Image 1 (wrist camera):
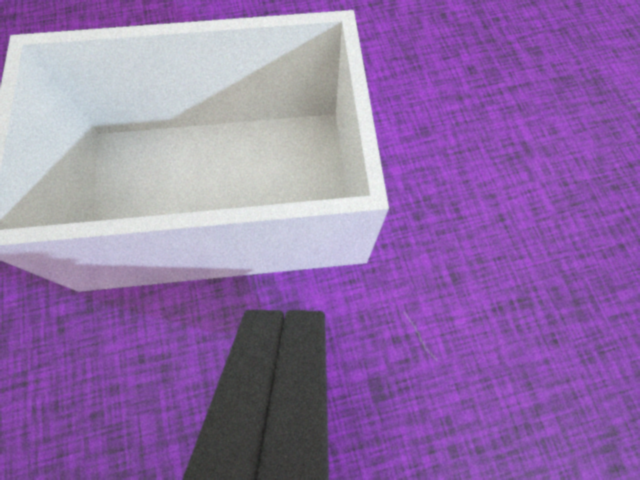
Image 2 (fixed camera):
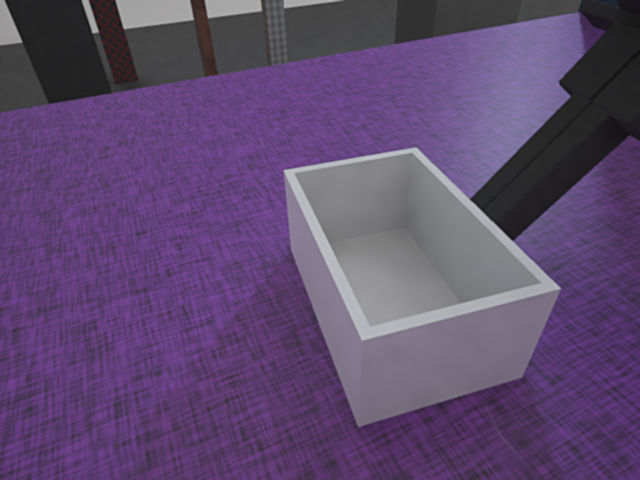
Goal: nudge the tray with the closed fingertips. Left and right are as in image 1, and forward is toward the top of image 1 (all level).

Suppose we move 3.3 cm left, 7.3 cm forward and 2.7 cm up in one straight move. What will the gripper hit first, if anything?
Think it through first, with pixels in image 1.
Path of the gripper's tip: (285, 334) to (178, 81)
Height above the table: 1.3 cm to 4.0 cm
After 1.9 cm, a finger hits the tray at (224, 251).
Answer: The tray
